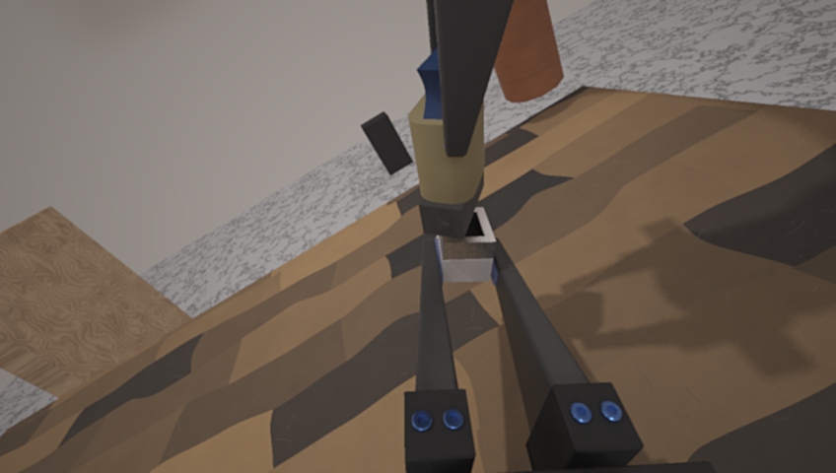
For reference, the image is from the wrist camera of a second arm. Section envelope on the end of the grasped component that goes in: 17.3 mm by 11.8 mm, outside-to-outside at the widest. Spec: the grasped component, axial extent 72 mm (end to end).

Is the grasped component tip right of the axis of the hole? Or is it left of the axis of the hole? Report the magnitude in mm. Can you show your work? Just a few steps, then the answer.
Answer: Tip at [456, 222], hole at [464, 223]
Gap along the axis ≈ 2.2 mm
Pushed straight in, it lands at [456, 226]
Its miss has a component of 7.9 px left
Scale that way ≈ 2.16 px/mm
Offset = 7.9 / 2.16 = 3.7 mm
Final answer: Left, 3.7 mm
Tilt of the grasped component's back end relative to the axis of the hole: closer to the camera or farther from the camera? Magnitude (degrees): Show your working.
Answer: Tip at [456, 222]
30 mm back along its center line: [452, 166]
If it were straight, that would be at [461, 161]
The difference has a component of 4.8 px closer to the camera
At about 1.04 px/mm, that's 4.8 / 1.04 = 4.6 mm
Its back end leans asin(4.6 / 30) = 9° that way, so its tip points farther from the camera
Final answer: Closer, 9 deg
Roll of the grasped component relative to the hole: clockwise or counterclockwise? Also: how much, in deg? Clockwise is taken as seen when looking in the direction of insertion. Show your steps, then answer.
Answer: Across its tip, its midline runs from [445, 220] to [468, 223]
Matched to the hole, that would run from [444, 223] to [469, 220]
So it's rolled about 24° clockwise
Final answer: Clockwise, 24 deg
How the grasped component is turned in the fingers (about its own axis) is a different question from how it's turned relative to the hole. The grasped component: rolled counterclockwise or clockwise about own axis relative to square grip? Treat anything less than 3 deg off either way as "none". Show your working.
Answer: Across its tip, its midline runs from [445, 220] to [468, 223]
Square in the fingers, that would run from [444, 223] to [469, 220]
So it's rolled about 23° clockwise
Final answer: Clockwise
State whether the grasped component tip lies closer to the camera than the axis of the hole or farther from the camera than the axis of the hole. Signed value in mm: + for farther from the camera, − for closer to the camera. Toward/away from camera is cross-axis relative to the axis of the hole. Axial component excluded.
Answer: -2.3
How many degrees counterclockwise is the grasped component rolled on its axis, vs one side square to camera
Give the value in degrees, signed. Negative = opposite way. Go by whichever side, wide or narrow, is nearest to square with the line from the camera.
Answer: -19
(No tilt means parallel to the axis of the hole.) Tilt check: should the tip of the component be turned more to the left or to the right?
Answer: left
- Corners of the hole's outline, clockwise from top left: [447, 213], [476, 212], [483, 235], [452, 236]
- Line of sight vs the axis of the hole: 56 deg
